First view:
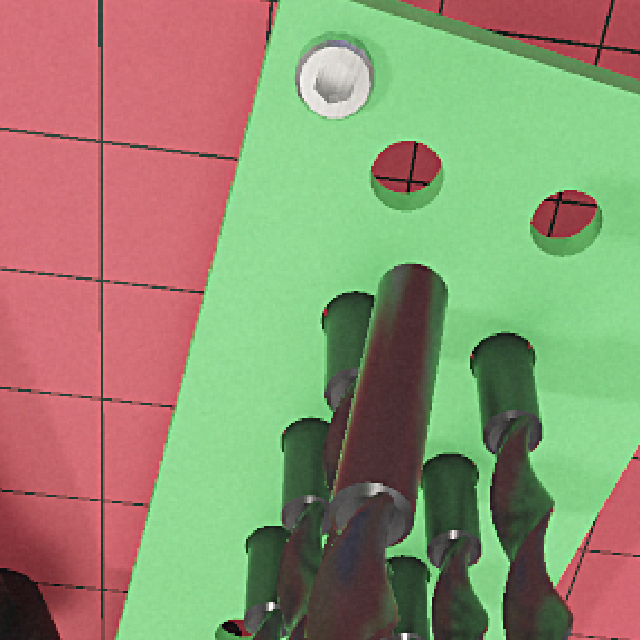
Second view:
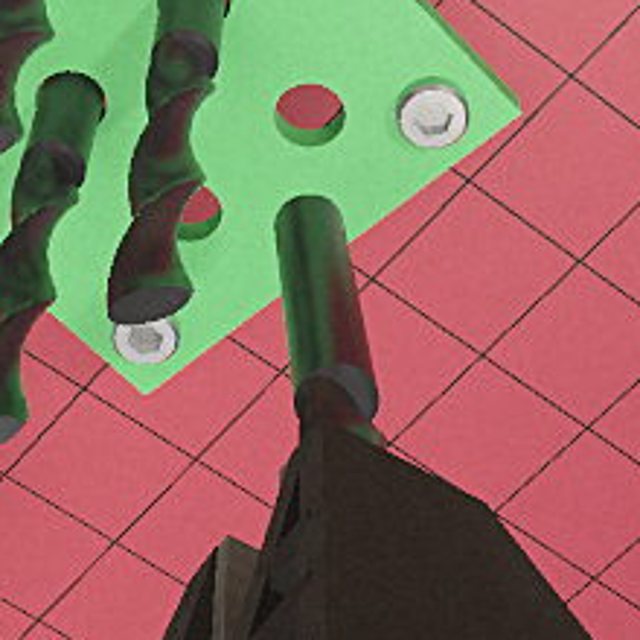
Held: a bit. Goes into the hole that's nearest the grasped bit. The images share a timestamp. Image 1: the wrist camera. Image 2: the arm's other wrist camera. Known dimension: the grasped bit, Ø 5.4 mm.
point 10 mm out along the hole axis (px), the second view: [309, 174]
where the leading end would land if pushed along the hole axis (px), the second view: [308, 114]
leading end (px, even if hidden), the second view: [308, 222]
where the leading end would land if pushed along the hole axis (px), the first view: [406, 178]
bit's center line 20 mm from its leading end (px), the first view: [382, 456]
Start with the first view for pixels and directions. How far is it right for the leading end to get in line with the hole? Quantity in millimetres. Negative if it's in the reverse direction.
0.1
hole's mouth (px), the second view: [309, 115]
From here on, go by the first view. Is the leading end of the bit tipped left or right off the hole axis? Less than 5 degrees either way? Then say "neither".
right
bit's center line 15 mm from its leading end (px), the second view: [323, 316]
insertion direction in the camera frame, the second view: [0.02, -0.44, 0.90]
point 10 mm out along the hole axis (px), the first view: [410, 237]
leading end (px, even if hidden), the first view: [413, 291]
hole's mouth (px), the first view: [407, 176]
